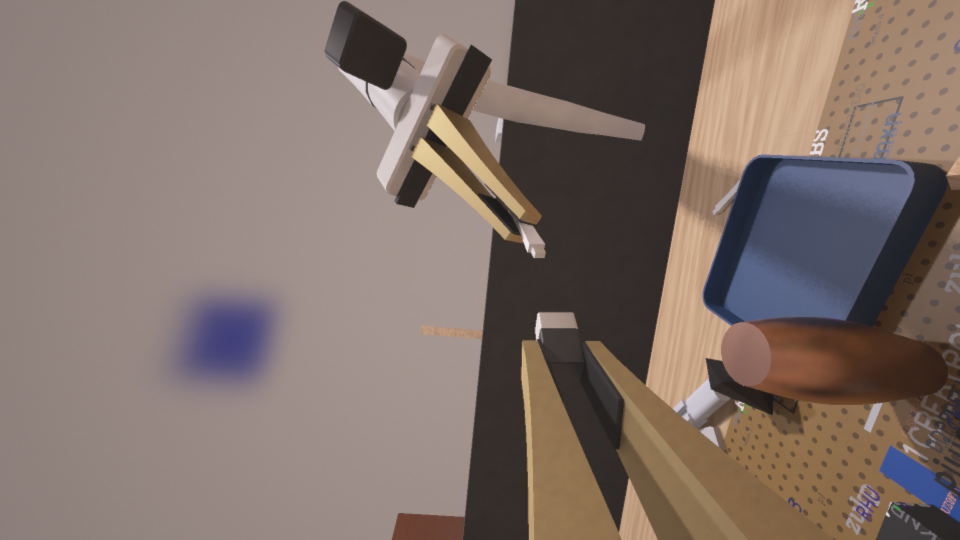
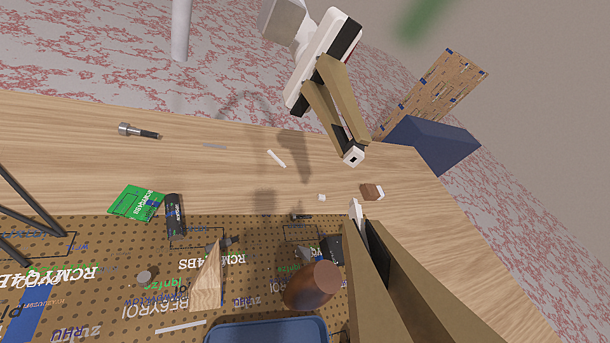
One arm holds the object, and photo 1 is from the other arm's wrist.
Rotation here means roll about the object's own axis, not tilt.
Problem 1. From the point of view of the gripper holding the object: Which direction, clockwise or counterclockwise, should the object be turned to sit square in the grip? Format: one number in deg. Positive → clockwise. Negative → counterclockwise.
-26
